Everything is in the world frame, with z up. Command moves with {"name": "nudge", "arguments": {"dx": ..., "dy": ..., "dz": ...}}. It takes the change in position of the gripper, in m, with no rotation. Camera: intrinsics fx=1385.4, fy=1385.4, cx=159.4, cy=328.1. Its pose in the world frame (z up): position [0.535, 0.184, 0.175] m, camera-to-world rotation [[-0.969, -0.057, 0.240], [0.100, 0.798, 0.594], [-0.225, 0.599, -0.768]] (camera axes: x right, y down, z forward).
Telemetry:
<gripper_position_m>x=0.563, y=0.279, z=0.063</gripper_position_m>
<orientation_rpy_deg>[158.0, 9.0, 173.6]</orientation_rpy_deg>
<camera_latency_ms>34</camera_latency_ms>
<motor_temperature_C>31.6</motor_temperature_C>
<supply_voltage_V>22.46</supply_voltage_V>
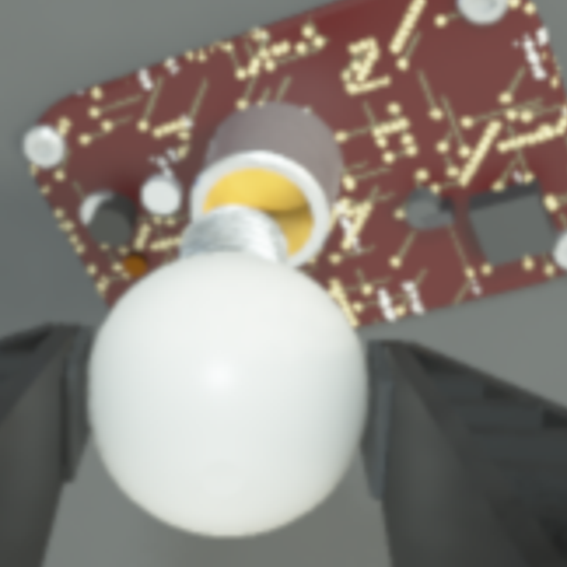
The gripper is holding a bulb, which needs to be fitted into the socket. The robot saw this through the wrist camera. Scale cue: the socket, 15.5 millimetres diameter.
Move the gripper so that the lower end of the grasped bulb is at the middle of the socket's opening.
{"name": "nudge", "arguments": {"dx": 0.000, "dy": 0.006, "dz": -0.017}}

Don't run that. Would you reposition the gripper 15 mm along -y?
{"name": "nudge", "arguments": {"dx": 0.000, "dy": -0.015, "dz": 0.000}}
